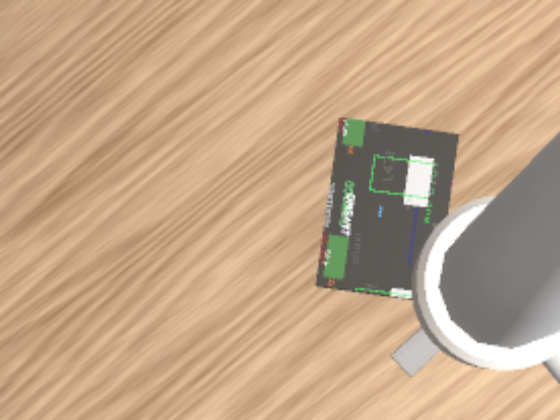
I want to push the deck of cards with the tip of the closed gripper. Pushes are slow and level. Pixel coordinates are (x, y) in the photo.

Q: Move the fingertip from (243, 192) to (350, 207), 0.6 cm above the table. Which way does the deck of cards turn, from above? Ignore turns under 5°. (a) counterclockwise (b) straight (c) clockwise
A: b
